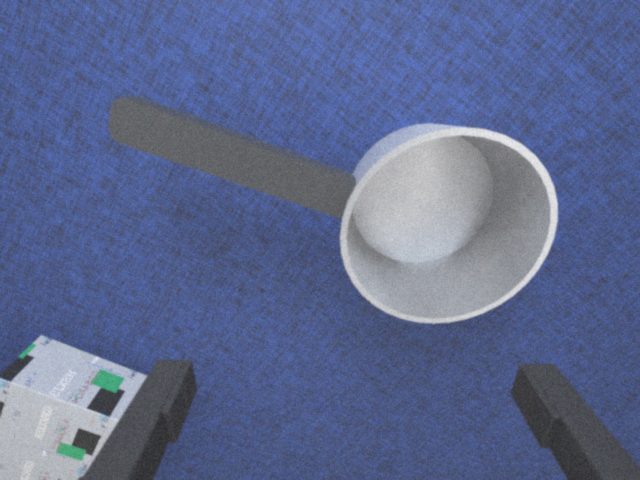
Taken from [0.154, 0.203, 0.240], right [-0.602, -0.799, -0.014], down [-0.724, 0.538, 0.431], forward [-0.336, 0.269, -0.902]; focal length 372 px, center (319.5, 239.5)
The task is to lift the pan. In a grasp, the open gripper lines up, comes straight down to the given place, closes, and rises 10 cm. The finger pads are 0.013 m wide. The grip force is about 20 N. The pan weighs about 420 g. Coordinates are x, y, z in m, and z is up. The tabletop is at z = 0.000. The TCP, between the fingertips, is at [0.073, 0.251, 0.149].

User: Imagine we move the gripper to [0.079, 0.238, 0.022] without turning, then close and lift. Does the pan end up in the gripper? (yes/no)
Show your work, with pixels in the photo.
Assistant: Open fingertips: [267, 206] and [436, 207]
Their height above the table: 0.022 m
Way in: clear.
The fingers overlap it by 0.038 m from their tips.
Width at the pads: 0.007 m
Once gripped, the pads press on it about 10° from head-on.
Weight: about 420 g
Center of mass: [416, 208], 0.044 m horizontally from the middle of where it's gripped
The pads can hold that.
Answer: yes

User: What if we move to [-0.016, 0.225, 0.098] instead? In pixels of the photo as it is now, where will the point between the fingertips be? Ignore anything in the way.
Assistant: [488, 383]

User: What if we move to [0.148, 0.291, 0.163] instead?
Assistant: [60, 312]

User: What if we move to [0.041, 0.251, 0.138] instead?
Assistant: [399, 406]

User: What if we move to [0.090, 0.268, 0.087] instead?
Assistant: [294, 271]

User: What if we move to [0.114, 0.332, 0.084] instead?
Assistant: [167, 300]

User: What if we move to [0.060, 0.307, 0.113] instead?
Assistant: [266, 388]

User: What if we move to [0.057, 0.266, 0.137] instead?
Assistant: [343, 395]

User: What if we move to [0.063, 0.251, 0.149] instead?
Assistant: [369, 393]
